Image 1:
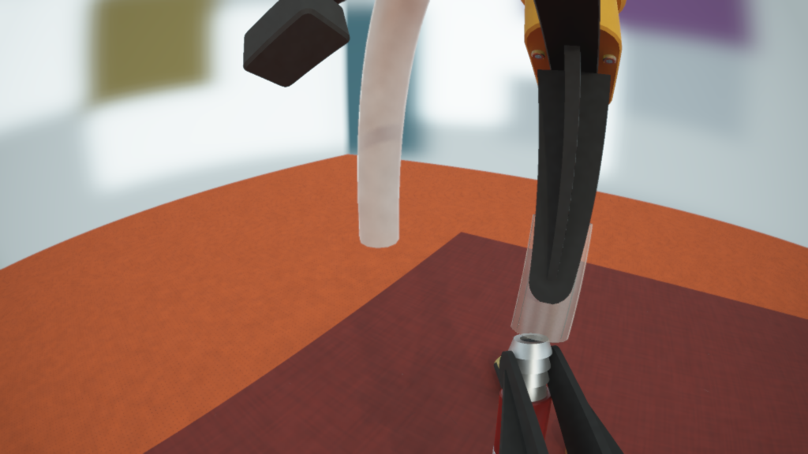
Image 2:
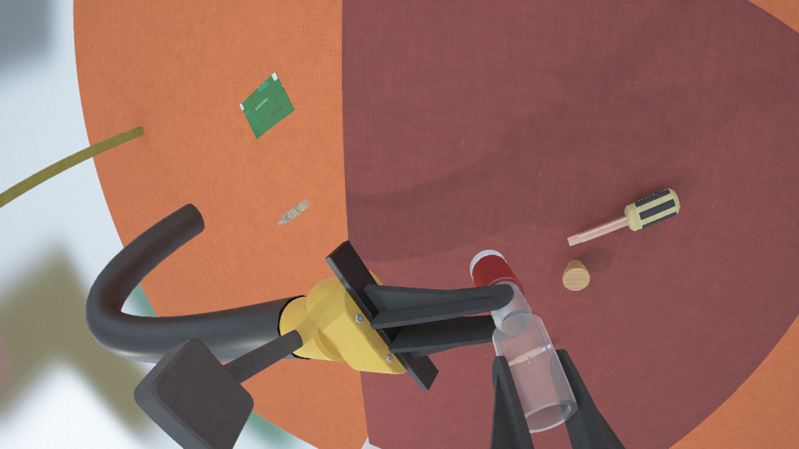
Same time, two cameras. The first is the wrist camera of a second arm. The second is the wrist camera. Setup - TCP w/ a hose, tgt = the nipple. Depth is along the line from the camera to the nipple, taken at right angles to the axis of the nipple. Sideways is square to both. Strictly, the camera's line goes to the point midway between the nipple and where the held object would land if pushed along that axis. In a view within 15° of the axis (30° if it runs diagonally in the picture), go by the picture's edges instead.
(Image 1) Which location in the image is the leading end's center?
(539, 332)
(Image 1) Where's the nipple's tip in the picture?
(531, 338)
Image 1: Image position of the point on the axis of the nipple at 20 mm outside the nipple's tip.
(533, 287)
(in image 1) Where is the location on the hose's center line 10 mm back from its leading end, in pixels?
(545, 307)
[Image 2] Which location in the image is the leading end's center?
(517, 332)
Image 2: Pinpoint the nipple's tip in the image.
(516, 323)
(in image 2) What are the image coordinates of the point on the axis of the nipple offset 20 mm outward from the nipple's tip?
(530, 351)
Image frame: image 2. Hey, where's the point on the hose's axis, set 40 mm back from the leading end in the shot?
(544, 409)
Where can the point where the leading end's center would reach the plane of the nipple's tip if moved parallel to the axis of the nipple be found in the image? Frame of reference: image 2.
(516, 328)
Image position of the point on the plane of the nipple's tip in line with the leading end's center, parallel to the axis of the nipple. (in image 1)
(539, 338)
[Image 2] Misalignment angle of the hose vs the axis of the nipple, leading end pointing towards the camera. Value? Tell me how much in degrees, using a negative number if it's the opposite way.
10
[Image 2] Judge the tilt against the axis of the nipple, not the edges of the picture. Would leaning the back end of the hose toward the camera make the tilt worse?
No
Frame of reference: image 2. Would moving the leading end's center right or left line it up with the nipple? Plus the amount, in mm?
right, 1.1 mm
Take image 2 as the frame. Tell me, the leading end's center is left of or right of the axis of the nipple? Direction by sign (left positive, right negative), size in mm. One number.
1.1
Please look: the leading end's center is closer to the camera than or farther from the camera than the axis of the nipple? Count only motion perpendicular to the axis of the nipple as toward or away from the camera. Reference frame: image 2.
farther
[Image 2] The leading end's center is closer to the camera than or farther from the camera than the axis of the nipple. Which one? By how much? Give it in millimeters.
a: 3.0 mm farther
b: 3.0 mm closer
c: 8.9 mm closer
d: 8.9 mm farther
a
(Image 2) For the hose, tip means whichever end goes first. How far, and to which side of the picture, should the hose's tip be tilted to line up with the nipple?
4° to the left
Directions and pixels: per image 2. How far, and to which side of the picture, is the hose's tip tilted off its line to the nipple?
4° to the right
